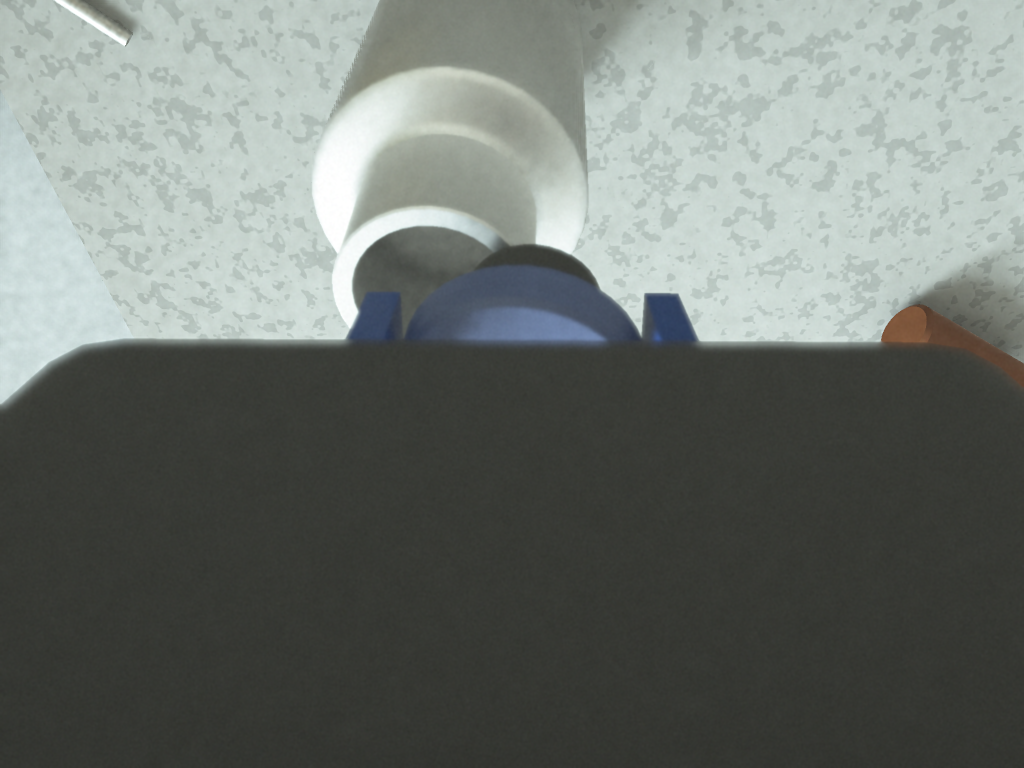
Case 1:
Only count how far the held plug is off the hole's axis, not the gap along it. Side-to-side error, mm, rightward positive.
16 mm

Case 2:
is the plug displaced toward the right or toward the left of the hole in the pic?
toward the right

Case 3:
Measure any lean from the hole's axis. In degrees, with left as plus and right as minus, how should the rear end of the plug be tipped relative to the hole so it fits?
-3.7°

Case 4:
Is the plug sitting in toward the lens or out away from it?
in

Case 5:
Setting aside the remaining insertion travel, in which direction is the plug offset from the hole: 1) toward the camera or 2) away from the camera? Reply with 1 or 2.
1

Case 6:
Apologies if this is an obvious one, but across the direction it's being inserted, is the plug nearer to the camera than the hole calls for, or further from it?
nearer
